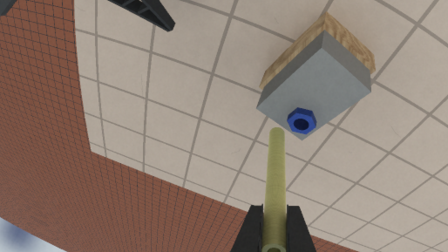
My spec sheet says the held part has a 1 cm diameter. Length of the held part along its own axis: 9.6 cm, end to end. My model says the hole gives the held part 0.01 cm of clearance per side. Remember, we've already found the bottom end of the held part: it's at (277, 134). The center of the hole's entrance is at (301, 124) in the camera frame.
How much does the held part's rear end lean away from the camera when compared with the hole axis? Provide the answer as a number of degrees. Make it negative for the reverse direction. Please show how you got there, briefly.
If it were straight, the held part would be seen about 46° from end-on
It's seen about 28° from end-on
Its rear end leans 46 - 28 = 18° closer to the camera, so its leading end points farther from the camera
=> -18

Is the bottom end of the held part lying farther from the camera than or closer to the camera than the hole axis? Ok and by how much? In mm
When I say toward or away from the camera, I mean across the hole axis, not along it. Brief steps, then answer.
Leading end at (277, 134), hole at (301, 124)
Gap along the axis ≈ 9.4 mm
Pushed straight in, it lands at (279, 124)
Its miss has a component of 4.8 px farther from the camera
Scale that way ≈ 1.11 px/mm
Offset = 4.8 / 1.11 = 4.3 mm
=> farther, 4.3 mm

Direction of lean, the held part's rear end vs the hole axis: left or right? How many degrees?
right, 7°
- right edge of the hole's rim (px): (308, 126)
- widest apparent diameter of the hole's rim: 16 px
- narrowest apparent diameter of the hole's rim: 11 px
